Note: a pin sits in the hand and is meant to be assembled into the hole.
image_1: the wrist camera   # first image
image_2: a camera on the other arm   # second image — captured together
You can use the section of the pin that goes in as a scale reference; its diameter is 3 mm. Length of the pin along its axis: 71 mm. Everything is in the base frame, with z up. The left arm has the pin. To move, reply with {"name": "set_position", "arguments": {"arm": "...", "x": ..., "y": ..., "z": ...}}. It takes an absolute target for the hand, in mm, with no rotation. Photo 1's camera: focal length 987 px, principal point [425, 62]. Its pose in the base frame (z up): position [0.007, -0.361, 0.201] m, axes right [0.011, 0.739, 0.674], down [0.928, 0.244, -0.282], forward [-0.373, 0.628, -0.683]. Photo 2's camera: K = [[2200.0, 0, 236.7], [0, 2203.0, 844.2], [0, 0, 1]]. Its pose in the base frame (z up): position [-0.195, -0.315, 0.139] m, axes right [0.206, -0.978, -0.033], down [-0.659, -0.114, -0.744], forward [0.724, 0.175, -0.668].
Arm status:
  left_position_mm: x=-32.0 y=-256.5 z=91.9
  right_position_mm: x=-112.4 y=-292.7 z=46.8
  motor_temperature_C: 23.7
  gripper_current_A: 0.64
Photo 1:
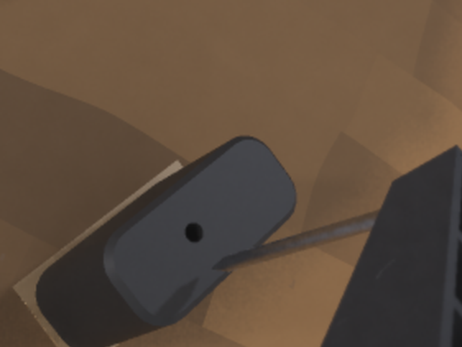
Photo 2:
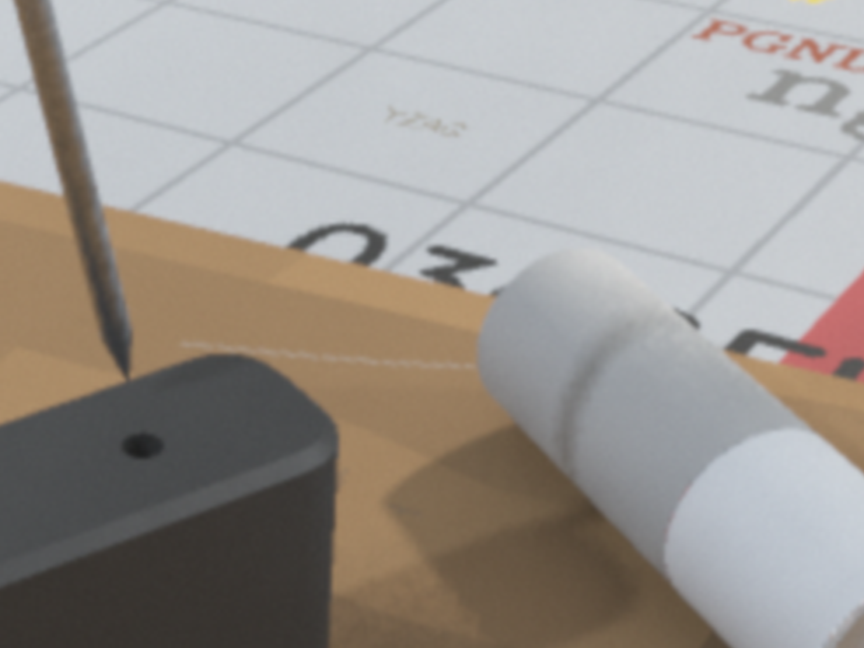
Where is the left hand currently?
x=-32.0 y=-256.5 z=91.9
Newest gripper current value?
0.64 A
